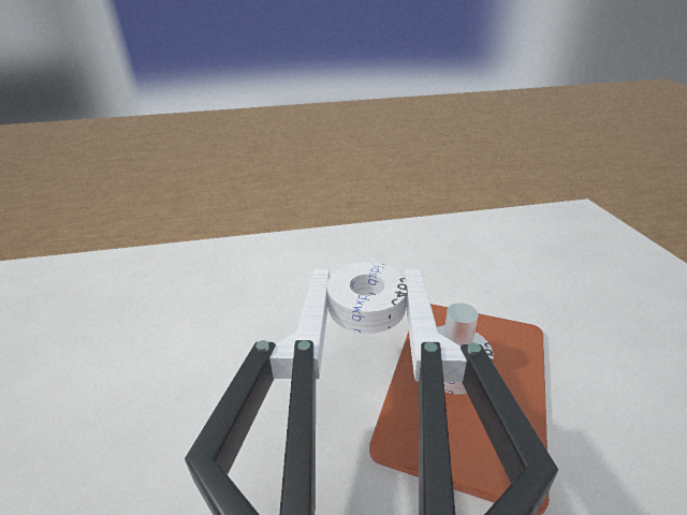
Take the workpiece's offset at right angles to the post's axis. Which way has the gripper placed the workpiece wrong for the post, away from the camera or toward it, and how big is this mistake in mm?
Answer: Toward the camera, 11 mm.
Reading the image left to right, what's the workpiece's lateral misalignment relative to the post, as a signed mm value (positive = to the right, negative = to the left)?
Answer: -43 mm
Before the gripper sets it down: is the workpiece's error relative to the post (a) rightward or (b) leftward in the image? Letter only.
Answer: b
